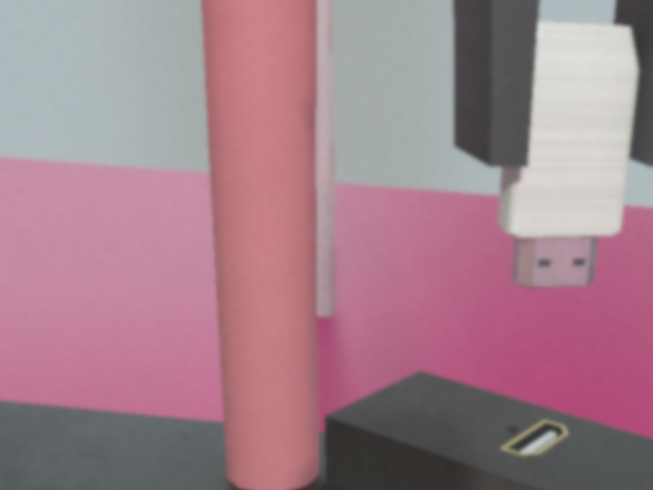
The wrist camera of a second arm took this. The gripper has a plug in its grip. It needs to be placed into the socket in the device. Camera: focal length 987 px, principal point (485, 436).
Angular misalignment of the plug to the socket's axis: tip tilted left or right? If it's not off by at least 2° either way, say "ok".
ok

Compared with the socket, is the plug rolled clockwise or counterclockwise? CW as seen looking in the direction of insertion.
clockwise

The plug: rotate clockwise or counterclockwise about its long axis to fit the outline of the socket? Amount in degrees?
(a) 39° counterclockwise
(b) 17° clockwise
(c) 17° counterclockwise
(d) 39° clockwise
a

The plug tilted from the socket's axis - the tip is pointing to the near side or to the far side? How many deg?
0°

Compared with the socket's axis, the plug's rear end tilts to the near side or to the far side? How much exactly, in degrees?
0°
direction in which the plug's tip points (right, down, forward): [-0.05, 0.91, 0.42]
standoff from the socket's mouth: 30 mm
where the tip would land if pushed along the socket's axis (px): (540, 442)
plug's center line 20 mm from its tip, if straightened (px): (565, 162)
